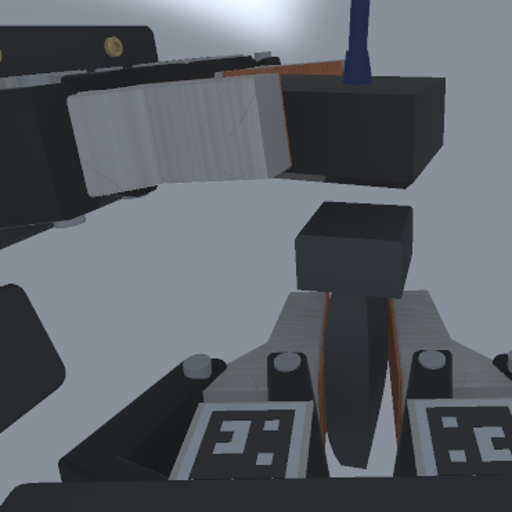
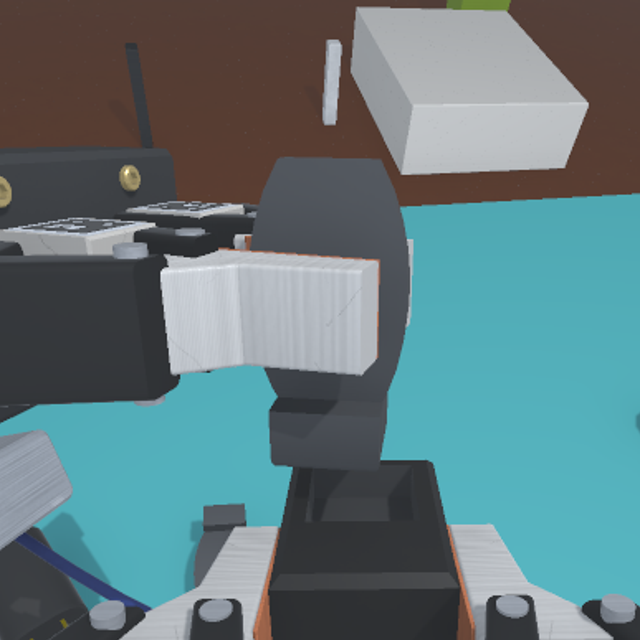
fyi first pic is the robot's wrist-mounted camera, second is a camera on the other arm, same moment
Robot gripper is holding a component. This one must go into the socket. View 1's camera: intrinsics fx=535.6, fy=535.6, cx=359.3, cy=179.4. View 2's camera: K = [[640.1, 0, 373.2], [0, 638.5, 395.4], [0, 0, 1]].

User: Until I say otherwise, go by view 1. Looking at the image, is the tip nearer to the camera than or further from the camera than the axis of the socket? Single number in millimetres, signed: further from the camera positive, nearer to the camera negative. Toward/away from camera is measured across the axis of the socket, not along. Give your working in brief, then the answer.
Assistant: View 1: tip at [358, 219], socket at [358, 165]
View 2: tip at [332, 445], socket at [362, 491]
Let g be the gap along the axis, d the offset away from view 1's camera, and s the offset to the right in view 1
s ≈ -0.1 mm
In view 1 it looks 10.3 mm out along the axis: 0.97 g - 0.25 d = 10.3
In view 2 it looks -5.6 mm across the axis (right is positive): 0.95 d + 0.31 s = -5.6
Solving: g = 9.1 mm, d = -5.9 mm
Final answer: -5.9
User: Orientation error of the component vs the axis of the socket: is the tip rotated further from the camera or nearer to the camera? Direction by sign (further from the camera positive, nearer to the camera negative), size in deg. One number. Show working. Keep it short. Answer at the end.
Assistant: Tip at [358, 219]
50 mm back along its center line: [361, 433]
If it were straight, that would be at [359, 436]
The difference has a component of 2.7 px further from the camera
At about 3.37 px/mm, that's 2.7 / 3.37 = 0.8 mm
Its back end leans asin(0.8 / 50) = 1° that way, so its tip points nearer to the camera
Final answer: -1
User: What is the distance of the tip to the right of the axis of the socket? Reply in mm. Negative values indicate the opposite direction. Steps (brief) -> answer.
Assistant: Tip at [358, 219], socket at [358, 165]
Gap along the axis ≈ 9.1 mm
Pushed straight in, it lands at [357, 173]
Its miss has a component of 0.5 px to the left
Scale that way ≈ 5.22 px/mm
Offset = 0.5 / 5.22 = 0.1 mm
Final answer: -0.1
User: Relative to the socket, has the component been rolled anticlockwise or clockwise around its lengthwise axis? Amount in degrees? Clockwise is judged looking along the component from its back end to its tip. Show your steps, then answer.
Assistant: Across its tip, its midline runs from [312, 216] to [405, 222]
Matched to the socket, that would run from [313, 214] to [404, 224]
So it's rolled about 7° clockwise
Final answer: clockwise, 7°
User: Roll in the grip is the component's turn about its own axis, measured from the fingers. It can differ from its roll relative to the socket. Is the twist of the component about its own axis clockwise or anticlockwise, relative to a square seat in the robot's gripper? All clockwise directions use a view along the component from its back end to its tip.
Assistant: anticlockwise
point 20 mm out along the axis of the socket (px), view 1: [358, 258]
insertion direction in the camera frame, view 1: [-0.01, -0.96, -0.28]
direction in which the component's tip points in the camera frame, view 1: [-0.01, -0.96, -0.29]
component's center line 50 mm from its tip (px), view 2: [330, 168]
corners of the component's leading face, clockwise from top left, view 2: [295, 422], [384, 427], [376, 471], [274, 465]
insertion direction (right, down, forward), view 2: [0.00, 0.92, 0.39]
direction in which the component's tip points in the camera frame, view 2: [-0.02, 0.92, 0.39]
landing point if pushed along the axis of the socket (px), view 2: [334, 486]
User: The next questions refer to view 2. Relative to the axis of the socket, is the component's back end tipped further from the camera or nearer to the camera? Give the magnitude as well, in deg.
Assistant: 0°
